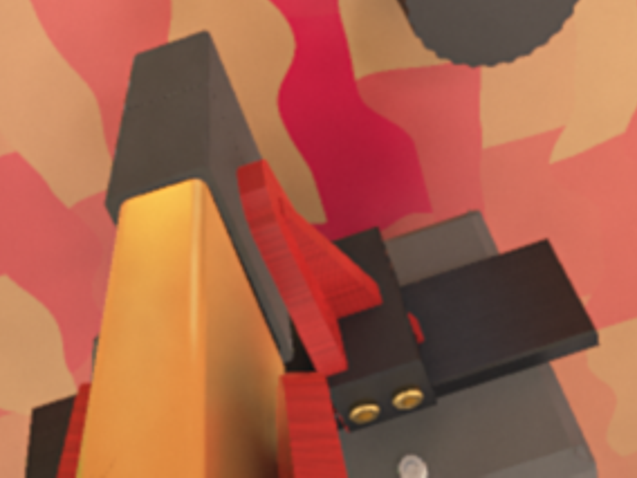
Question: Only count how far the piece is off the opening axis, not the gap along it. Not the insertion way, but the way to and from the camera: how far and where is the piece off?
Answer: 9.6 mm too close to the camera
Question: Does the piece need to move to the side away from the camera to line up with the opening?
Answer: Yes
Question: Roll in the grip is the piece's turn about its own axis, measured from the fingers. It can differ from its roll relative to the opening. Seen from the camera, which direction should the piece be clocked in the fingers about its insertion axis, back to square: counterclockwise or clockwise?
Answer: clockwise
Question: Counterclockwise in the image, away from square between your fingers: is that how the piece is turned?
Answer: Yes
